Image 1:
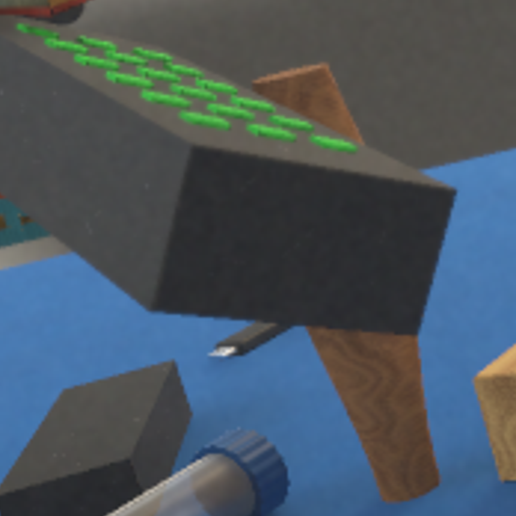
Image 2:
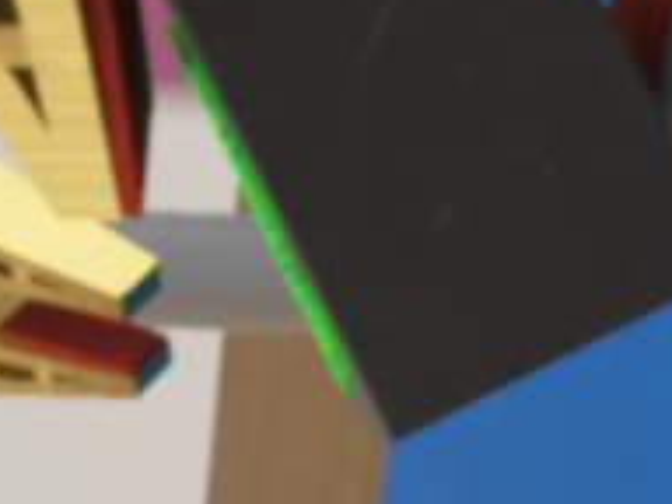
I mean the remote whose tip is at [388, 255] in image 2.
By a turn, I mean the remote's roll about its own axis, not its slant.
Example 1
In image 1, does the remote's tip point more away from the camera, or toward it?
Toward
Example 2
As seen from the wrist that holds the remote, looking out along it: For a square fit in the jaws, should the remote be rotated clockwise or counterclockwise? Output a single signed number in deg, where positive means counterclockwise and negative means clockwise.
-27
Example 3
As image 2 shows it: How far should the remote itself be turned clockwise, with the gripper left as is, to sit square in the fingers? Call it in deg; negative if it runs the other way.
27
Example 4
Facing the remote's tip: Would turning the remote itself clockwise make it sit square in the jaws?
No
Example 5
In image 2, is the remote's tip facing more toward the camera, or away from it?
Away
